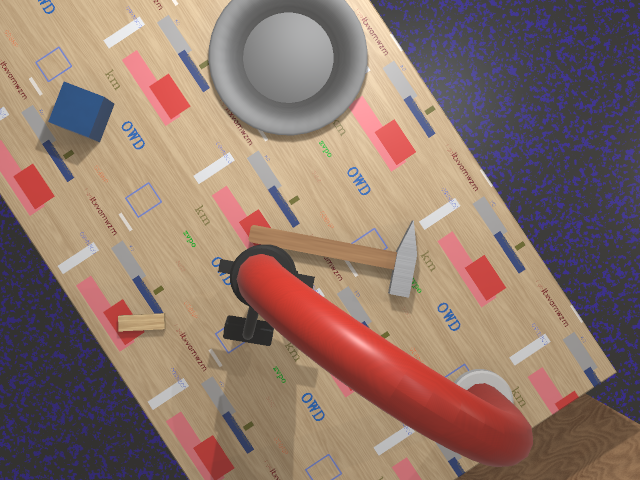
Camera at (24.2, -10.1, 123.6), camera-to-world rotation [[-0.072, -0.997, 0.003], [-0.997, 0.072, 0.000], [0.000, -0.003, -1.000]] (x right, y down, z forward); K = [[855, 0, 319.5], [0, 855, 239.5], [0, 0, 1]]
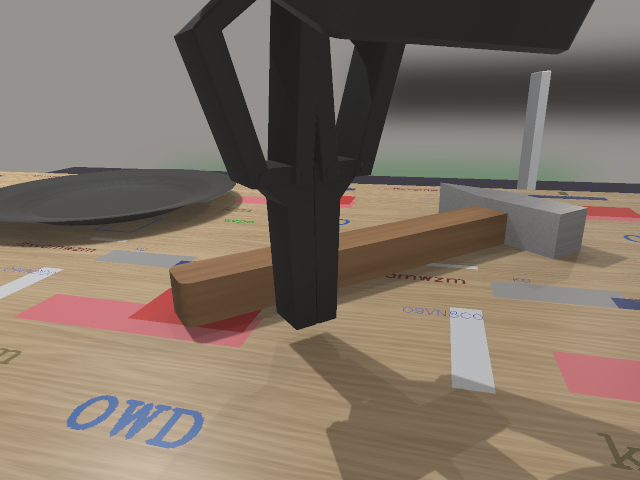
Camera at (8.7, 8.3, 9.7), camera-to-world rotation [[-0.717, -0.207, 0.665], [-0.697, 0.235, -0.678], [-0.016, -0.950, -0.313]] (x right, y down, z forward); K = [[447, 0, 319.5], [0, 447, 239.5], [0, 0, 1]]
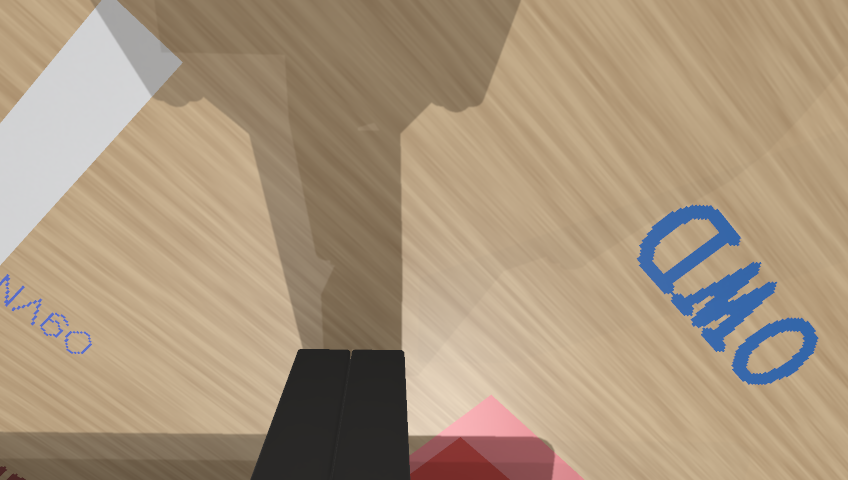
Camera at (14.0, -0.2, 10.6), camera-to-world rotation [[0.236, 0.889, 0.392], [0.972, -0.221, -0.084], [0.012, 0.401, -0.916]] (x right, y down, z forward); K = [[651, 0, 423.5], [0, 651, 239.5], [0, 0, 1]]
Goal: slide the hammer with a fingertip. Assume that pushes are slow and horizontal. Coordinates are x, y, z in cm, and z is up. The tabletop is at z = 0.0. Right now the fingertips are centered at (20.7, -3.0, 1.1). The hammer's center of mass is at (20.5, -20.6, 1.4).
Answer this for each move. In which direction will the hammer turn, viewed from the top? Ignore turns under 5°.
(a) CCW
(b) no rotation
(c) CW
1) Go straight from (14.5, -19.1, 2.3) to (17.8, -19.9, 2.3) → b
